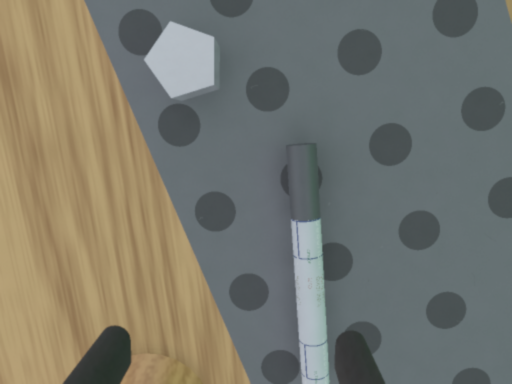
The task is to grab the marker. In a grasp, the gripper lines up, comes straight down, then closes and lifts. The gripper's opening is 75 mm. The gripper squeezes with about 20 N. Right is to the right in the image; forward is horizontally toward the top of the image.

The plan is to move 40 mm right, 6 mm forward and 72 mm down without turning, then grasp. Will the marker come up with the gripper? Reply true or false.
false

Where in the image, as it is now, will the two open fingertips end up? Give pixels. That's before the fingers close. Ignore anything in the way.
(247, 264) and (385, 267)
